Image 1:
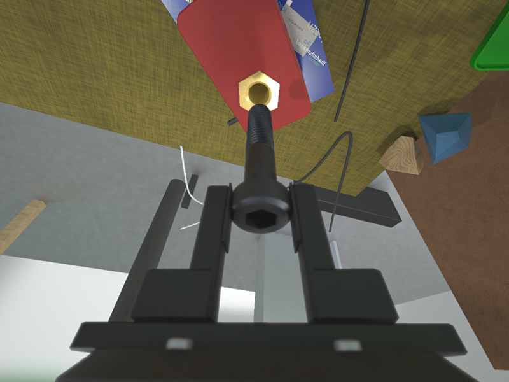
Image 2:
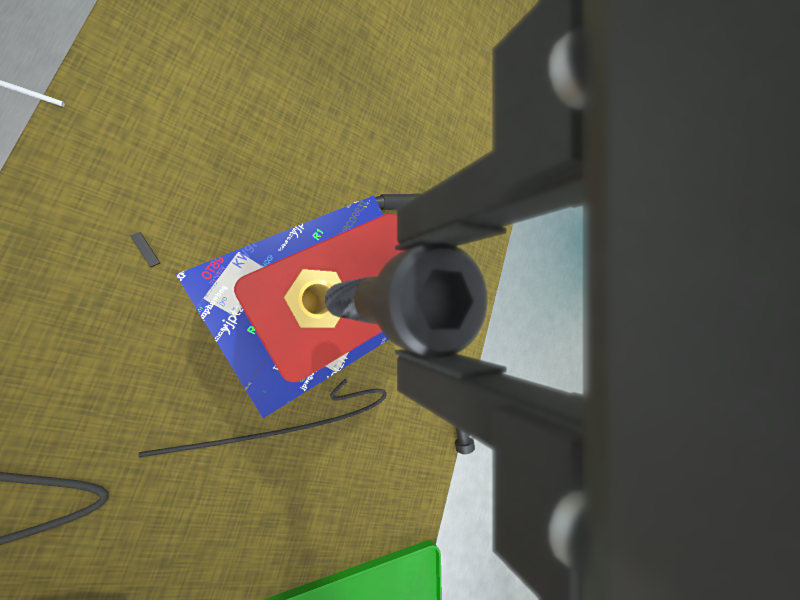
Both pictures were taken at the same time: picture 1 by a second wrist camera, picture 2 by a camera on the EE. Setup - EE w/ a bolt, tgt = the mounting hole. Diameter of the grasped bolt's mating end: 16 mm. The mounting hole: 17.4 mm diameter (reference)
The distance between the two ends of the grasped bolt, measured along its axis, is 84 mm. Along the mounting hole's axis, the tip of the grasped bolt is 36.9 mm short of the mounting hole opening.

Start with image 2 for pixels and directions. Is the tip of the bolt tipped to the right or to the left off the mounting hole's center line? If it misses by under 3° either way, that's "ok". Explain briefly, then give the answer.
Tip at [341, 299]
50 mm back along its center line: [384, 299]
If it were straight, that would be at [382, 293]
The difference has a component of 1.2 px to the right
At about 3.02 px/mm, that's 1.2 / 3.02 = 0.4 mm
Its back end leans asin(0.4 / 50) = 0° that way
Answer: ok
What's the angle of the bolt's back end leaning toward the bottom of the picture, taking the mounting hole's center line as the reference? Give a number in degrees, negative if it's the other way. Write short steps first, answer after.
Tip at [341, 299]
50 mm back along its center line: [384, 299]
If it were straight, that would be at [382, 293]
The difference has a component of 6.8 px toward the bottom of the picture
At about 3.24 px/mm, that's 6.8 / 3.24 = 2.1 mm
Its back end leans asin(2.1 / 50) = 2° that way, so its tip points toward the top of the picture
Answer: 2
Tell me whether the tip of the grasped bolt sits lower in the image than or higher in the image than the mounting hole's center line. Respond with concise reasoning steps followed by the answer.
Tip at [341, 299], mounting hole at [318, 298]
Gap along the axis ≈ 36.9 mm
Pushed straight in, it lands at [324, 302]
Its miss has a component of 3.8 px toward the bottom of the picture
Scale that way ≈ 1.81 px/mm
Offset = 3.8 / 1.81 = 2.1 mm
Answer: Lower
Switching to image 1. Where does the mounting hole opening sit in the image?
[258, 95]
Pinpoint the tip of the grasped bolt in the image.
[259, 114]
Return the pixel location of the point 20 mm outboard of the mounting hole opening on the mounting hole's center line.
[257, 107]
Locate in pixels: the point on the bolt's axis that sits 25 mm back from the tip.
[259, 135]
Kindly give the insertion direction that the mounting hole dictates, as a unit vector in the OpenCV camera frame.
[0.05, -0.75, 0.66]
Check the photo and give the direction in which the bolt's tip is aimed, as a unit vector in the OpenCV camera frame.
[0.01, -0.74, 0.67]
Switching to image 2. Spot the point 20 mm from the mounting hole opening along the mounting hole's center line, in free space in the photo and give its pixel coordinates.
[326, 297]
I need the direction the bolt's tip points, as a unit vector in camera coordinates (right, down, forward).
[-0.43, 0.00, 0.90]
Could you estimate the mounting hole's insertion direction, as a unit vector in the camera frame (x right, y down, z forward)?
[-0.42, 0.04, 0.91]
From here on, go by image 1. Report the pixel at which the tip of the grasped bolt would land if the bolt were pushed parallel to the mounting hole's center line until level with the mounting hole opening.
[261, 91]
